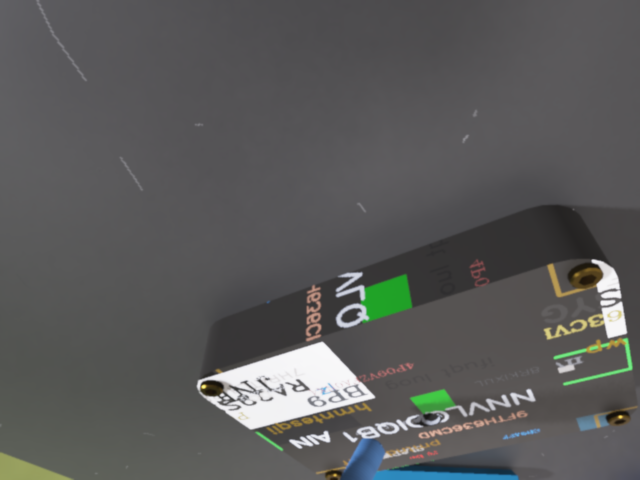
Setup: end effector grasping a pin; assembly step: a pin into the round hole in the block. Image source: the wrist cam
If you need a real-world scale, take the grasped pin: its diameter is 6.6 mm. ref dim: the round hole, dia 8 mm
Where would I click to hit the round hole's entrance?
[428, 419]

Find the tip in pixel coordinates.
[374, 444]

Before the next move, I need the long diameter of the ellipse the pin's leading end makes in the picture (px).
19 px

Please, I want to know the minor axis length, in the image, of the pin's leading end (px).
11 px

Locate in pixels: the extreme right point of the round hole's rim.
[442, 418]

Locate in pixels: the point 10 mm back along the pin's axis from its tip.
[356, 478]

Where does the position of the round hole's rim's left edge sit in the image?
[413, 421]

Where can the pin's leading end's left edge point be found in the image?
[365, 442]

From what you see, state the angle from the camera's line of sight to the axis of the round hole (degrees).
65 degrees

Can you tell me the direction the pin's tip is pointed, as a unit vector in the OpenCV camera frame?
[0.49, -0.45, 0.75]

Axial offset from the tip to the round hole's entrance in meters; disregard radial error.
0.010 m

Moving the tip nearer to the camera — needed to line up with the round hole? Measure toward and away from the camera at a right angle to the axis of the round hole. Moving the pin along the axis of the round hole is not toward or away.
no

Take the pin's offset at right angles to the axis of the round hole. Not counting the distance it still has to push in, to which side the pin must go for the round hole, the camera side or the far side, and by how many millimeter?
To the far side, 11 mm.

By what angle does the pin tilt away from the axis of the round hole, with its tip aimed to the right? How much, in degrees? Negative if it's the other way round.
+27

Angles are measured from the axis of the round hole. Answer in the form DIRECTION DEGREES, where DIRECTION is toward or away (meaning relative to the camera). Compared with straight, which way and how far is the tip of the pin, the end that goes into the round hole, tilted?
away 18

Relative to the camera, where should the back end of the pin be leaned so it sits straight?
Away from the camera
